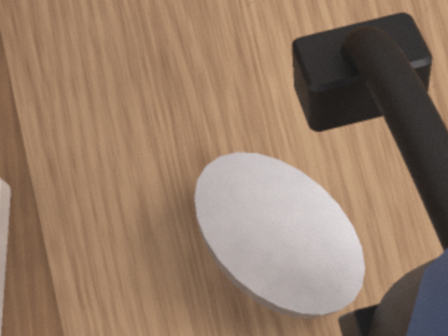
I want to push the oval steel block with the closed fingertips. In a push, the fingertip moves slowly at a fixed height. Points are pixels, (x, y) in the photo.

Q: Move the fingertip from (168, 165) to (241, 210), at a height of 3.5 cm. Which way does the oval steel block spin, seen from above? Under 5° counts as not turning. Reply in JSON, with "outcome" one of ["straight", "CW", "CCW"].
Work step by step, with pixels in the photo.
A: In the photo, it goes mostly right.
The center of mass is at (276, 238). Projected to the push's height, it's at (278, 234).
The push's line passes through the center of mass.
Pushing right, through the center of mass, slides it with almost no turn.
Answer: {"outcome": "straight"}
